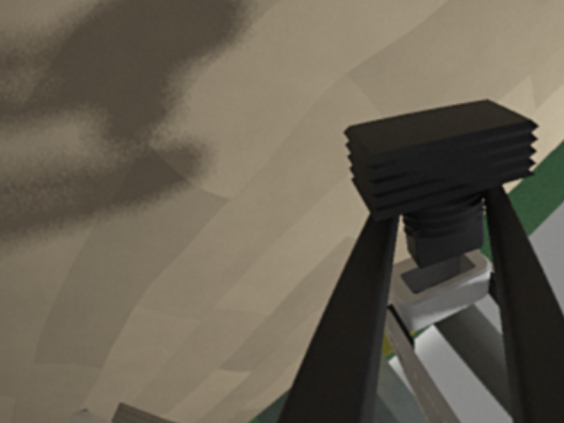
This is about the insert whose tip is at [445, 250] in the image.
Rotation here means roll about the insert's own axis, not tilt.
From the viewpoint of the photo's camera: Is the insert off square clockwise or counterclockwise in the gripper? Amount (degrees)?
counterclockwise, 26 degrees
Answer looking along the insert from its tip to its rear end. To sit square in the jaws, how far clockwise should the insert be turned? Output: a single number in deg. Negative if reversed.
-26
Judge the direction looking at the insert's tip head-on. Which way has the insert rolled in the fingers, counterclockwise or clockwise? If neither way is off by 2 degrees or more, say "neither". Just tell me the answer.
clockwise
